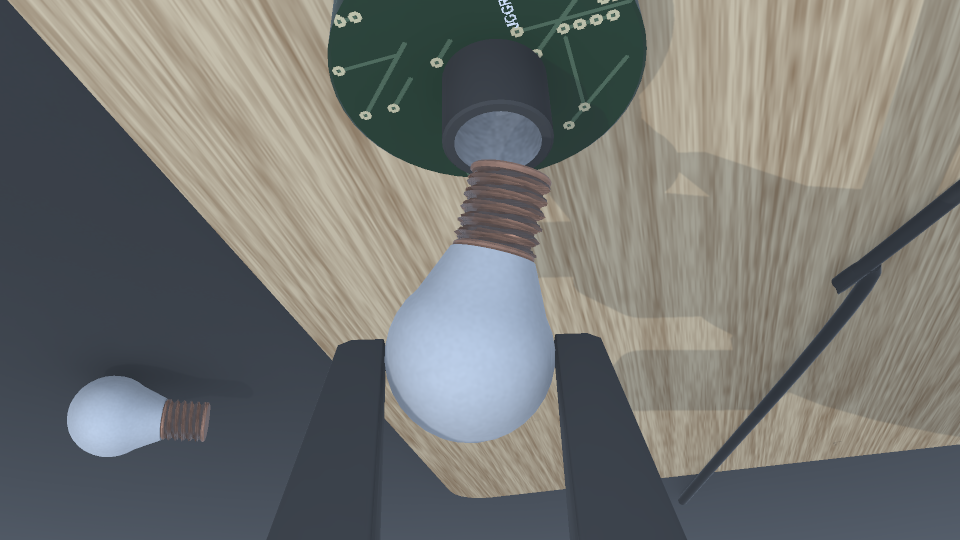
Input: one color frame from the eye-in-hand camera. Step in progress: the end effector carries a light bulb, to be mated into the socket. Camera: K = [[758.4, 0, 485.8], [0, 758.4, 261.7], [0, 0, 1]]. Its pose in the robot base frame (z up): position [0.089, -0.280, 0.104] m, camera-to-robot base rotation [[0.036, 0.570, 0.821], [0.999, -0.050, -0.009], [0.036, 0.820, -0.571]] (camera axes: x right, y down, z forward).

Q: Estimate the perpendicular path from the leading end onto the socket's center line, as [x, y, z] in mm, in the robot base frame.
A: [-0.1, -1.6, 0.0]
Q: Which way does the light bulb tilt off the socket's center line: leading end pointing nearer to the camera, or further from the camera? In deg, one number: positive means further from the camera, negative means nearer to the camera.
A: -27
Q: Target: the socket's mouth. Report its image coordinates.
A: (498, 143)
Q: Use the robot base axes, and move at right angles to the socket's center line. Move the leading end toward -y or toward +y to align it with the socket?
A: -y
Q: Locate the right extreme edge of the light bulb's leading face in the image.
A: (551, 180)
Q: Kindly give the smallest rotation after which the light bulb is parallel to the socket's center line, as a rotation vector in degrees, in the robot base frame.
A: [-16, -27, 0]
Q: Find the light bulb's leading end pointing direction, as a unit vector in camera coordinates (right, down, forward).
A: [0.22, -0.97, 0.12]
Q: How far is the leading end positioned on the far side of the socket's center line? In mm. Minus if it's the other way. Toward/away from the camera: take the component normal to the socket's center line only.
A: +0.2
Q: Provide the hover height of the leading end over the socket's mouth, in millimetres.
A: 5.5
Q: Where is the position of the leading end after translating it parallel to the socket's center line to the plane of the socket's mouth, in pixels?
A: (509, 143)
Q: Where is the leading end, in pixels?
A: (511, 172)
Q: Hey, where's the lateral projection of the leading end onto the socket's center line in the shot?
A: (499, 172)
